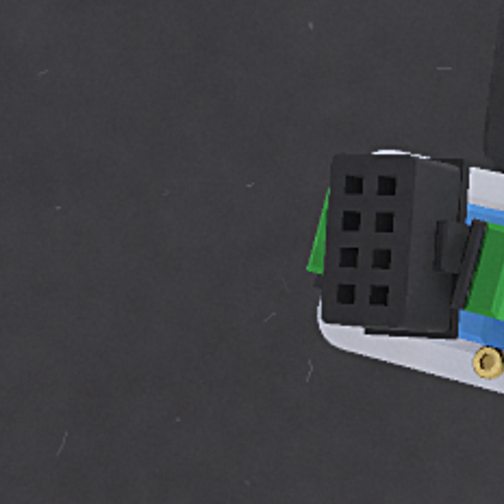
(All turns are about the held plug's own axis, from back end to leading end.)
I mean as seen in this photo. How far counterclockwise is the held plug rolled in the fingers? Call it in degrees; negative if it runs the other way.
+11
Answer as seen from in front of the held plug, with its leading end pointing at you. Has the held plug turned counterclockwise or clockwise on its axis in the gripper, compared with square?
counterclockwise
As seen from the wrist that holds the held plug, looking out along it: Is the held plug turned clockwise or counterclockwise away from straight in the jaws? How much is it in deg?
clockwise, 11 degrees
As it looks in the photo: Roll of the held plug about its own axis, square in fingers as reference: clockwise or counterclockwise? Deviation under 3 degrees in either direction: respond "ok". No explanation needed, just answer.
counterclockwise
